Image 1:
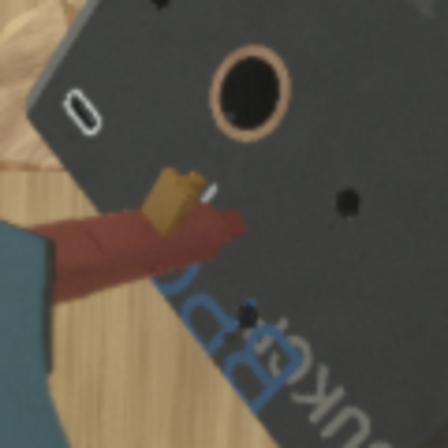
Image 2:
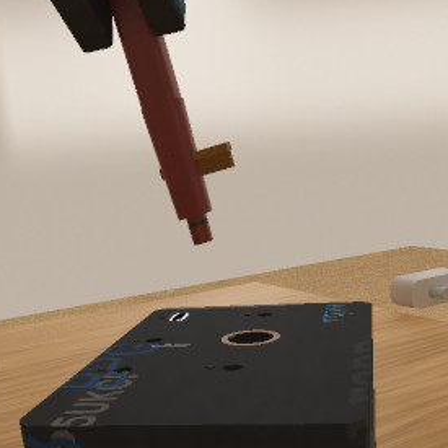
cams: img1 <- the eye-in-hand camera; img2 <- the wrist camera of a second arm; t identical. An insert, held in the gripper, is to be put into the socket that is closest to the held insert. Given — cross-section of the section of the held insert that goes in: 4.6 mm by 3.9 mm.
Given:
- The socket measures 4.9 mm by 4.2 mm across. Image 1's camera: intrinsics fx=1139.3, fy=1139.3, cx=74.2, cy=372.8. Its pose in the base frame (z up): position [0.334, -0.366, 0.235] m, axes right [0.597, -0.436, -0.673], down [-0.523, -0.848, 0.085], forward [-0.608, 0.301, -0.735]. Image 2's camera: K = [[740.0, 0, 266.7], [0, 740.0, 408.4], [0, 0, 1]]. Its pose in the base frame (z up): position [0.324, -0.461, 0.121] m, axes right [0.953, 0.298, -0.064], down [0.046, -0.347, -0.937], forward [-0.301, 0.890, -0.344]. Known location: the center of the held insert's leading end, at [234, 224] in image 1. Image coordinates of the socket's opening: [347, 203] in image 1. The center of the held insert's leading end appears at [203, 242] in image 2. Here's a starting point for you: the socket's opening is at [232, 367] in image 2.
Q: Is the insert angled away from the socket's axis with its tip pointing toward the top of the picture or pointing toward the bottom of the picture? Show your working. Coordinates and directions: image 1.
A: Tip at [234, 224]
30 mm back along its center line: [72, 259]
If it were straight, that would be at [93, 221]
The difference has a component of 39.6 px toward the bottom of the picture
At about 8.17 px/mm, that's 39.6 / 8.17 = 4.8 mm
Its back end leans asin(4.8 / 30) = 9° that way, so its tip points toward the top of the picture
=> up
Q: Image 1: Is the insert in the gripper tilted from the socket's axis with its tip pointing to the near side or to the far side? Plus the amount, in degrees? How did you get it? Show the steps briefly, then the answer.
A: Tip at [234, 224]
30 mm back along its center line: [72, 259]
If it were straight, that would be at [93, 221]
The difference has a component of 23.5 px to the far side
At about 6.04 px/mm, that's 23.5 / 6.04 = 3.9 mm
Its back end leans asin(3.9 / 30) = 7° that way, so its tip points to the near side
=> 7° to the near side
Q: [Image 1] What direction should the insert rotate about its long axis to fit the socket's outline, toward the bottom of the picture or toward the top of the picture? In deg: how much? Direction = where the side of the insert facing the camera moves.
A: Can't tell exactly from this view: probably between 28° up and 6° down. A closer look or another angle would help.
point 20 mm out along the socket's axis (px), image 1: [278, 200]
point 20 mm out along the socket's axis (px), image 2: [225, 281]
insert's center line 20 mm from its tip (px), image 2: [175, 148]
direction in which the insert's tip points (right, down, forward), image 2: [0.27, 0.91, 0.32]
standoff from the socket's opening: 28.9 mm
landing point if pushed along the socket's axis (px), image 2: [215, 369]
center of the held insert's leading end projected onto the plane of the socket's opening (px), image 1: [337, 226]
